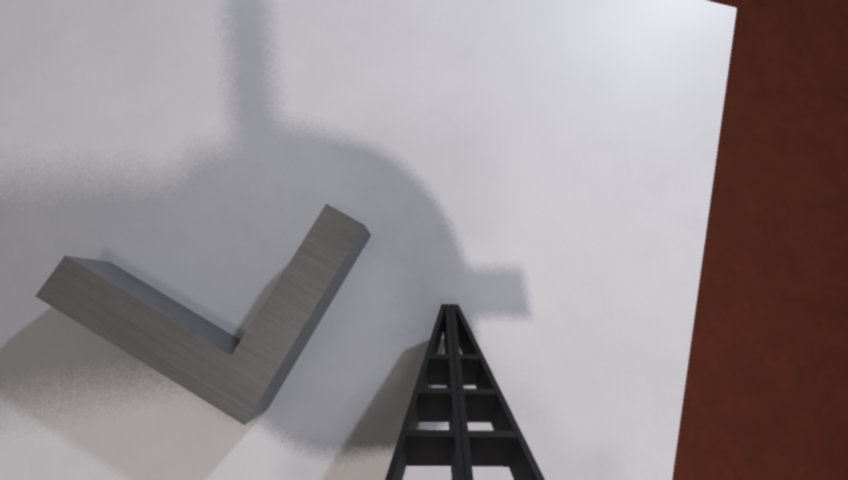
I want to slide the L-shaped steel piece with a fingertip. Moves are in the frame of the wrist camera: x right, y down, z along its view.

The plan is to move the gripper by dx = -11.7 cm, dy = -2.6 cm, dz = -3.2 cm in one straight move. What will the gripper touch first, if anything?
The L-shaped steel piece

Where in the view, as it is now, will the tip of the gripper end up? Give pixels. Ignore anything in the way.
(34, 247)

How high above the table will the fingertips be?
4.1 cm

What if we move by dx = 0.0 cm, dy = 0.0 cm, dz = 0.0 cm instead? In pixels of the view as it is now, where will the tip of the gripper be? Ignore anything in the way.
(448, 316)

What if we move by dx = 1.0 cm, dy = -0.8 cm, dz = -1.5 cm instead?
(482, 300)
